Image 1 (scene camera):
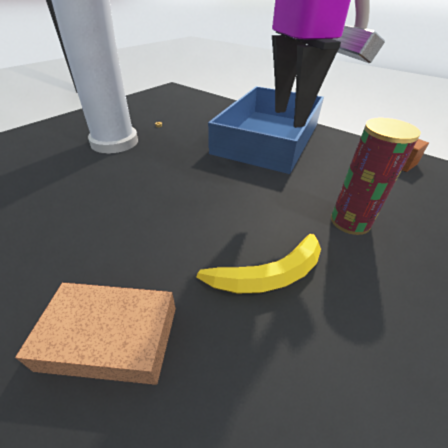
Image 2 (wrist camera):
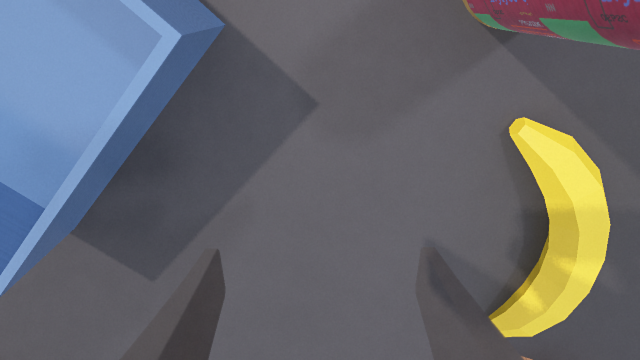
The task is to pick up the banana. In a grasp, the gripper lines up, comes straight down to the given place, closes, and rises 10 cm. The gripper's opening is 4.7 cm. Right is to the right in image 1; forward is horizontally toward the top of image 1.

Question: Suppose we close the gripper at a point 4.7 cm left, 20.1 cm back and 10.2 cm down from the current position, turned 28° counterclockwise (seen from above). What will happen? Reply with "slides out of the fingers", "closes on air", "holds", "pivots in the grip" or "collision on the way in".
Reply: collision on the way in
